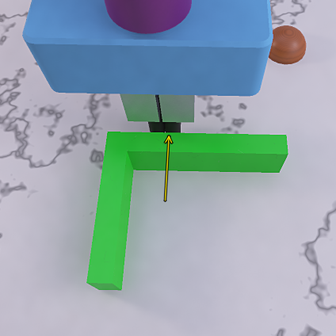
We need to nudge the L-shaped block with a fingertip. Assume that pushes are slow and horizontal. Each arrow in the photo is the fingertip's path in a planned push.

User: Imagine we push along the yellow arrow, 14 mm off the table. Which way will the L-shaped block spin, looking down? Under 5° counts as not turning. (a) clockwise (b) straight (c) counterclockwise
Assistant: b

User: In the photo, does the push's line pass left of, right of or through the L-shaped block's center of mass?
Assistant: Through it

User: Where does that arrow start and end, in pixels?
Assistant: From (165, 200) to (168, 136)
